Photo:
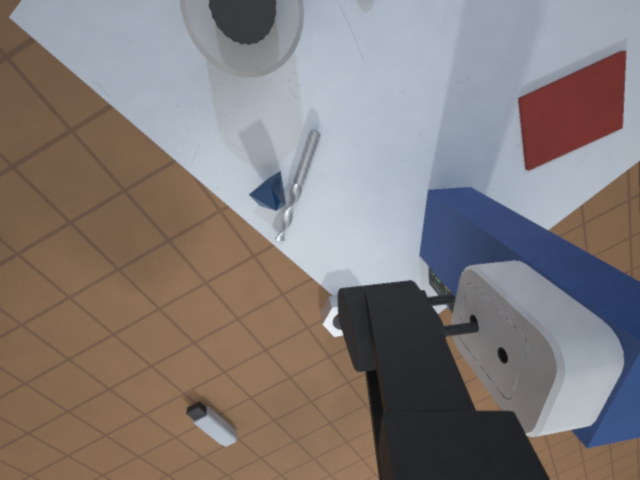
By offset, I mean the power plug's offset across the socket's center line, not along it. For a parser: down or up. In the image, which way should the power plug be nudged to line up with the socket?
down

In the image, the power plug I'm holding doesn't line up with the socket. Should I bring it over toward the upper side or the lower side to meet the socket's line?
lower

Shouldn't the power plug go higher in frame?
No

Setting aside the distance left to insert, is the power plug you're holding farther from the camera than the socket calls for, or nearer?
Farther

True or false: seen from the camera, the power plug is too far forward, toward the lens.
False
